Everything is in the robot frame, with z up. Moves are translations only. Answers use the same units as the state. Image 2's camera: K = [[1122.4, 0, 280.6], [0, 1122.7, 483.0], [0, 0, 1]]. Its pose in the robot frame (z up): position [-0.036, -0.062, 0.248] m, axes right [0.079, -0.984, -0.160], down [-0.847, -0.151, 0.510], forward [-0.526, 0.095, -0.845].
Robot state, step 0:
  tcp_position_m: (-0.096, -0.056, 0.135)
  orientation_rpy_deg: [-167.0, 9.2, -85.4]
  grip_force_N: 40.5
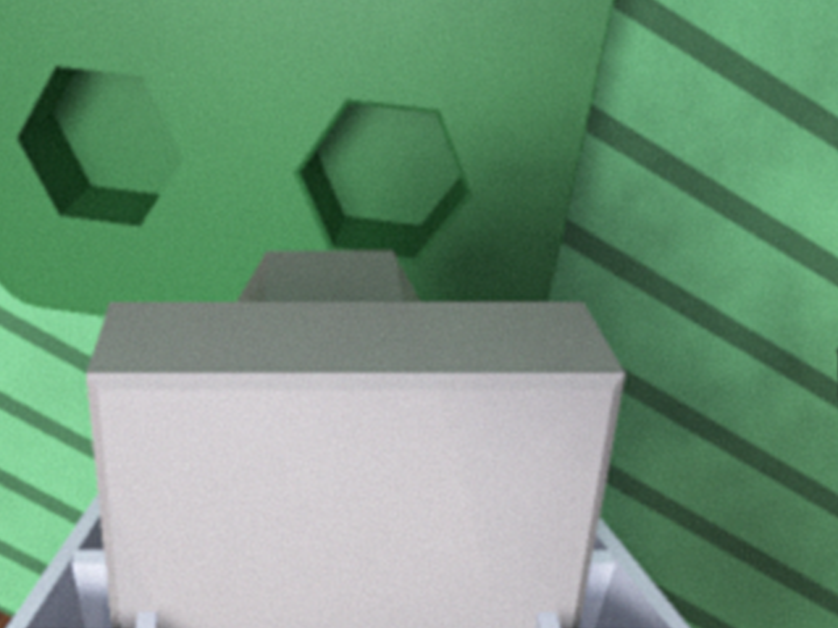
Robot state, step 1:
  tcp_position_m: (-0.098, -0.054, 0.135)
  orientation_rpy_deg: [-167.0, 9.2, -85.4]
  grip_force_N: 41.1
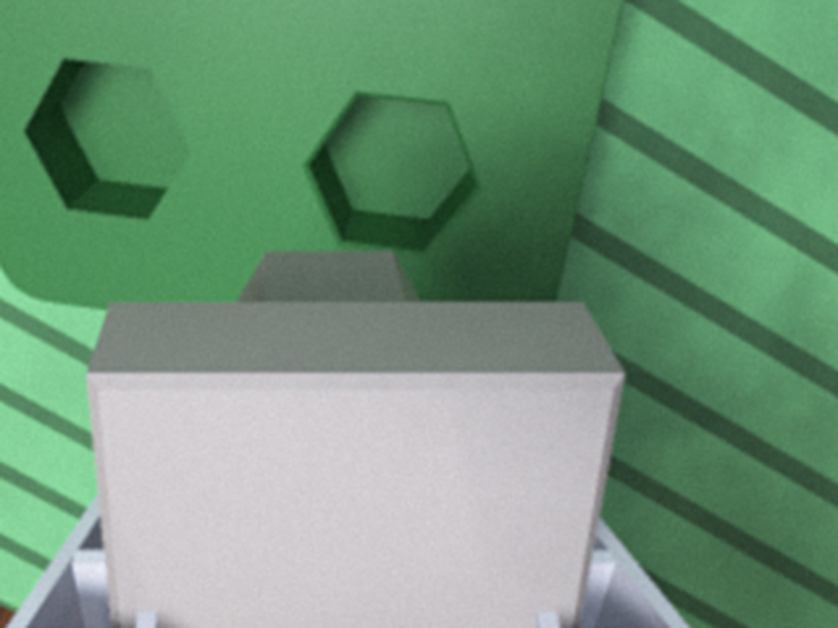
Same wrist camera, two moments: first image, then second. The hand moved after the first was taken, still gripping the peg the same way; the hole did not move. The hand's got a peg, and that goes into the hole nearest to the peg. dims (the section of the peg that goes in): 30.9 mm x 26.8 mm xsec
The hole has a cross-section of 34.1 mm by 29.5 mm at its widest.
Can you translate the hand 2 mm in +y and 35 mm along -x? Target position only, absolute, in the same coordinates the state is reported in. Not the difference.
(-0.133, -0.052, 0.135)
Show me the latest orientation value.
[-167.0, 9.2, -85.4]
